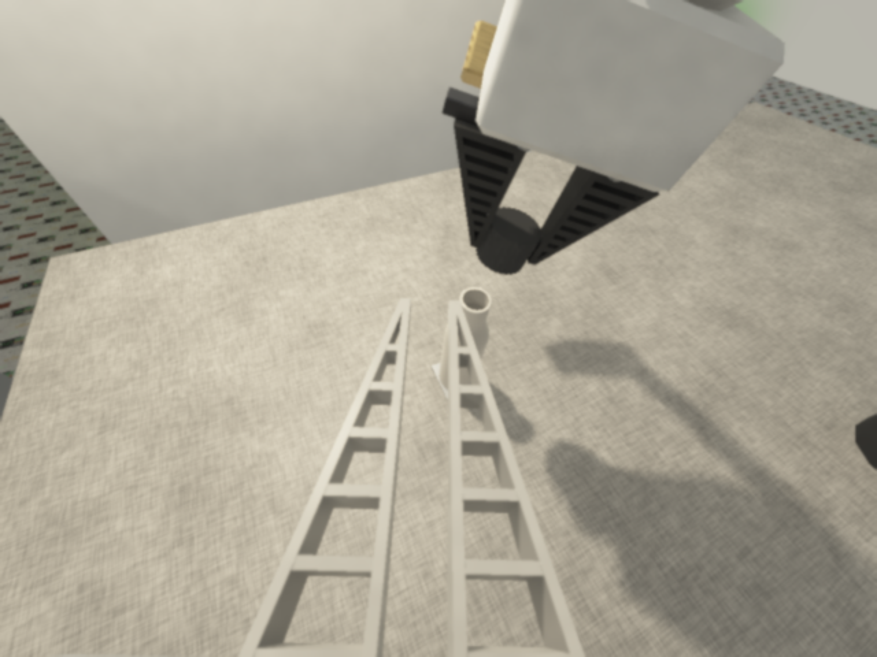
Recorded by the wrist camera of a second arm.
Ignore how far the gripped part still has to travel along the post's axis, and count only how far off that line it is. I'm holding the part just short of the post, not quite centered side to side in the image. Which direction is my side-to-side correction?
Leftward.
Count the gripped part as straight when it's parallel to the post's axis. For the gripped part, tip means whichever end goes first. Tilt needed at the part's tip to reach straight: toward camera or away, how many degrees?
Away, 4.5°
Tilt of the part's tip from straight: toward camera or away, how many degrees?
Toward, 4.5°
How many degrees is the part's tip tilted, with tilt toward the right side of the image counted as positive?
-9.7°
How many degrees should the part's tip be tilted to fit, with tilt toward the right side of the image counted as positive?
9.7°
